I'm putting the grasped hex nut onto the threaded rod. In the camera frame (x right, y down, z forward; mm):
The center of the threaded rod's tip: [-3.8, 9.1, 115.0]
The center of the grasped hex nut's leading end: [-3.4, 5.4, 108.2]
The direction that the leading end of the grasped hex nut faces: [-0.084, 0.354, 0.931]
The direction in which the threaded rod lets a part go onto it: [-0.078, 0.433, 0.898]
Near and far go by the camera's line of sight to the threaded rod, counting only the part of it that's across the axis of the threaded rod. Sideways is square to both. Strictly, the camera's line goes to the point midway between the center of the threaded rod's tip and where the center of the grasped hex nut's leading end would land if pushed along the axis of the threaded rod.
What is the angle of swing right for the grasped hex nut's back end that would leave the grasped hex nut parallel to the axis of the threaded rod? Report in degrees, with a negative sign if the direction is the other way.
-0.8
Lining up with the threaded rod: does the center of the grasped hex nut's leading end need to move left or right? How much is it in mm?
0.2 mm right
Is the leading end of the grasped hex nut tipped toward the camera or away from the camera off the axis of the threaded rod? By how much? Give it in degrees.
4.8° away
